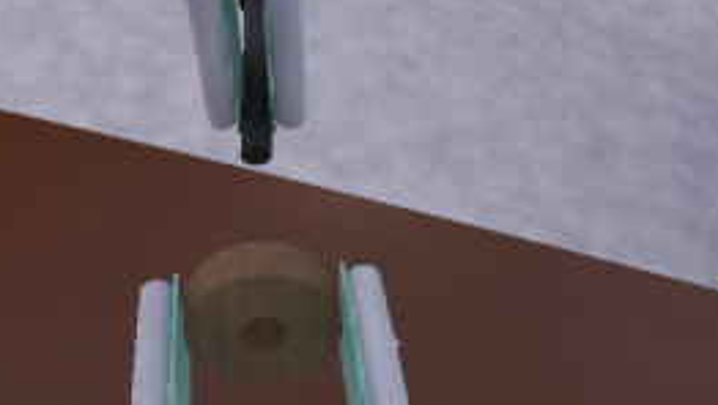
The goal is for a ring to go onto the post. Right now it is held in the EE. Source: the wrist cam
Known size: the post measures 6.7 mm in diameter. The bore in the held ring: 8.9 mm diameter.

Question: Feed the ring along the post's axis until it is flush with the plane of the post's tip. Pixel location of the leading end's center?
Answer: (263,158)
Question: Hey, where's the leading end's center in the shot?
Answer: (261,299)
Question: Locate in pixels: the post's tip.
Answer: (256,156)
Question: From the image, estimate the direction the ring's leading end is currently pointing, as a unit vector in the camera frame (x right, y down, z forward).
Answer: [0.00, -0.60, 0.80]
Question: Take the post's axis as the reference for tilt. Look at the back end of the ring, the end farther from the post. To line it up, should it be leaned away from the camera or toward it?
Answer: Away
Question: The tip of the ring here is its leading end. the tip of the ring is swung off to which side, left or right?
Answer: left
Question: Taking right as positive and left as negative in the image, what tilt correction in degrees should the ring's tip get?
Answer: 3°
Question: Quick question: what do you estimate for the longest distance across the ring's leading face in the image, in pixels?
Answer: 151 px
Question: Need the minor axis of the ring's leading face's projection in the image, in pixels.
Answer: 110 px
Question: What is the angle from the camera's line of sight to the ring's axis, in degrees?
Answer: 43°
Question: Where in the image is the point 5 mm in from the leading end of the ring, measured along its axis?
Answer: (262,317)
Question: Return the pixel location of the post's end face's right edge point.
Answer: (272,156)
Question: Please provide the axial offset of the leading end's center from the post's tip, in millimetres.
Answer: 33 mm
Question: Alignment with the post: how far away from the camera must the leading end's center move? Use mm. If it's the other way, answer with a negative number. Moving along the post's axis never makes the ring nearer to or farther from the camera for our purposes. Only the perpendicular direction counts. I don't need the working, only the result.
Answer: -1
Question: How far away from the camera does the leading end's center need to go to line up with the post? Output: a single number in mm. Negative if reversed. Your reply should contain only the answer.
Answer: -1
